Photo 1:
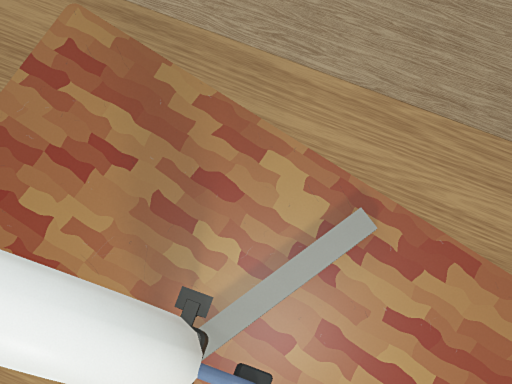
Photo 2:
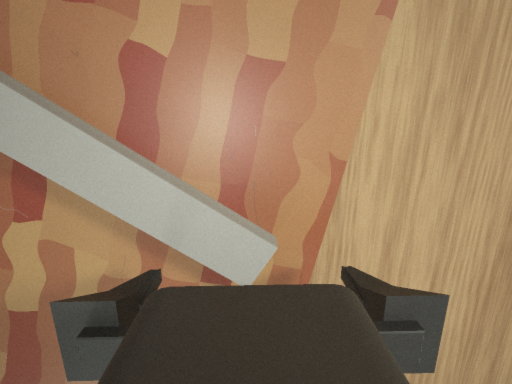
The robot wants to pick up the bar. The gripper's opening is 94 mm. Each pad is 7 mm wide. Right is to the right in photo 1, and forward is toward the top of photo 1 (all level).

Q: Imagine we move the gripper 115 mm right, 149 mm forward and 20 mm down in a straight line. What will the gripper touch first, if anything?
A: The bar
